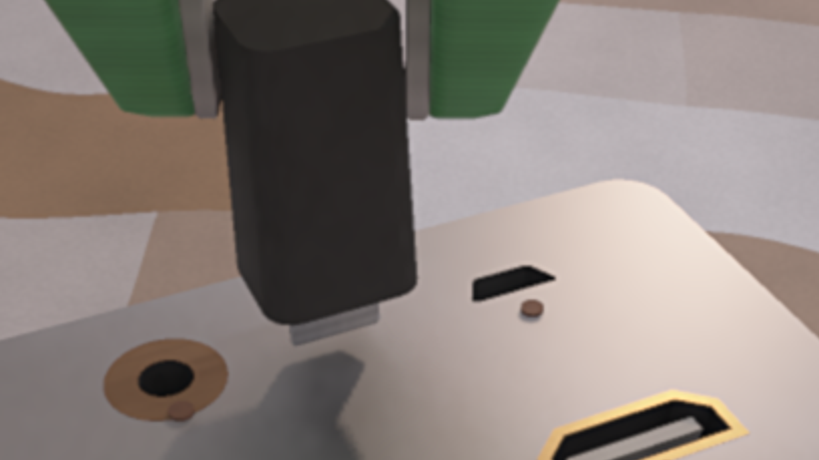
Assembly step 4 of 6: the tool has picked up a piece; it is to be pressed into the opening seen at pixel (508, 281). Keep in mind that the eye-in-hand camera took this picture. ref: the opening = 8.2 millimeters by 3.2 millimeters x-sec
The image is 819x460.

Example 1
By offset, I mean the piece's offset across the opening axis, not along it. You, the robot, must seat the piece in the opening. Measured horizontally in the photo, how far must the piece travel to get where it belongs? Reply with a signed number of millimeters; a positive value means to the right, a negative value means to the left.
+14.9 mm
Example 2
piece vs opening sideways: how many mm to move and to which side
14.9 mm, right
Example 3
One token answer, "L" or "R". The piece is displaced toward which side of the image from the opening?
L
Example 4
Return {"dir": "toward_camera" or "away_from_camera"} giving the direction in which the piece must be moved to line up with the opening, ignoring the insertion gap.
{"dir": "away_from_camera"}
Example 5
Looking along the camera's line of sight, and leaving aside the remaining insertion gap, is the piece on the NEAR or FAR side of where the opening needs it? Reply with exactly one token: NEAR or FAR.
NEAR
